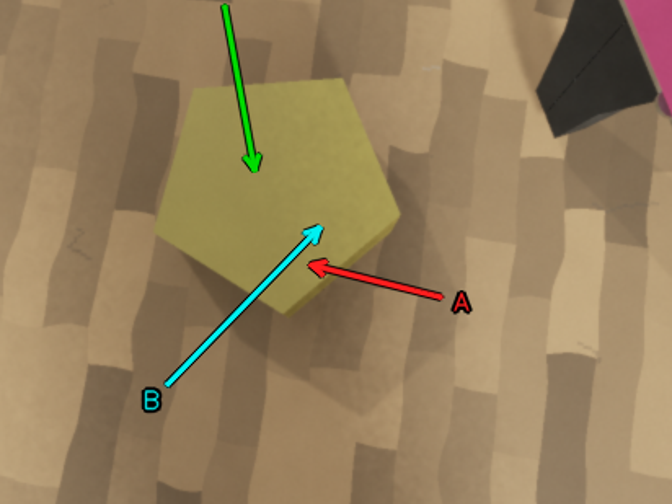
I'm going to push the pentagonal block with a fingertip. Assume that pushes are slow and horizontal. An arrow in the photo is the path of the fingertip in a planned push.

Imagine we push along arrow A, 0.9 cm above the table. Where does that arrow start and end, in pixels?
From (440, 297) to (311, 265)

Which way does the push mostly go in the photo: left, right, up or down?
left

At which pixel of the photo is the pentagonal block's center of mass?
(278, 195)

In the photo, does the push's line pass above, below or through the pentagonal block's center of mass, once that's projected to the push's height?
Below it

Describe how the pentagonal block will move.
It slides, and turns clockwise by about 20° (seen from above).
